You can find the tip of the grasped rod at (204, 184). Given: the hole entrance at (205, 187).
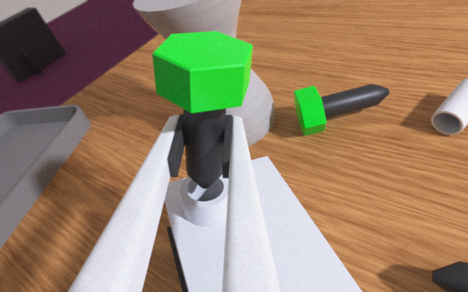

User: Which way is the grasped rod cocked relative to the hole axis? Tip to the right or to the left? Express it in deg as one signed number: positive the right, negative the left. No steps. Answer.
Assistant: -5

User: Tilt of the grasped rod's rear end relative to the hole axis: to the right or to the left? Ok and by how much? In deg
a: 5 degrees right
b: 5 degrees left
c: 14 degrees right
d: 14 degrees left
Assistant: a

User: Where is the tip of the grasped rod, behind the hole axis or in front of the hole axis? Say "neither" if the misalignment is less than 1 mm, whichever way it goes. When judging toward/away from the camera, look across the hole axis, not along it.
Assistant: neither

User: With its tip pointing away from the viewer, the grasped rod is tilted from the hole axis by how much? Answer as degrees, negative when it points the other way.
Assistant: 1

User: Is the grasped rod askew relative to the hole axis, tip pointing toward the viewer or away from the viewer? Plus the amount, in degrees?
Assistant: 1 degree away
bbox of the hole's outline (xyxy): [186, 174, 223, 201]
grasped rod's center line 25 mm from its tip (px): (204, 129)
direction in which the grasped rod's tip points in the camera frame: [-0.06, 0.78, 0.62]
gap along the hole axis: 0.12 cm
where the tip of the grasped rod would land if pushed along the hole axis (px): (205, 187)
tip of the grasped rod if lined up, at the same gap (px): (204, 185)
